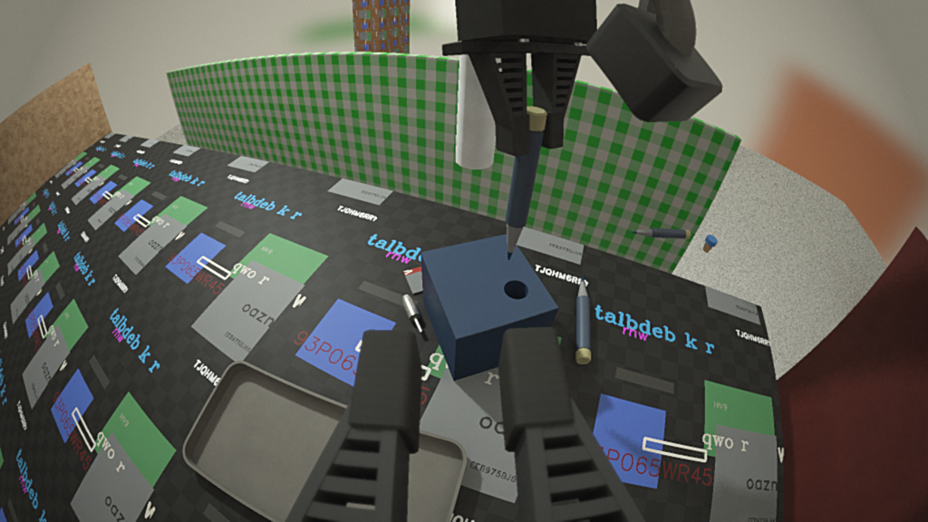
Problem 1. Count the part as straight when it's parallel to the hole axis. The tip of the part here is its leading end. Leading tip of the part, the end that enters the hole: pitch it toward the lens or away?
Away

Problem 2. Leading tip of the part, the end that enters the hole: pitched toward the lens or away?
Toward the lens

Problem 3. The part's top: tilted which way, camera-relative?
Away from the camera.

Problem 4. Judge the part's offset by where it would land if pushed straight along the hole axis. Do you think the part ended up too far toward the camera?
Yes

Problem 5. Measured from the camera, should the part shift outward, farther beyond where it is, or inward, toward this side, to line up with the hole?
Outward

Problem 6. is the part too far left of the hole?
yes
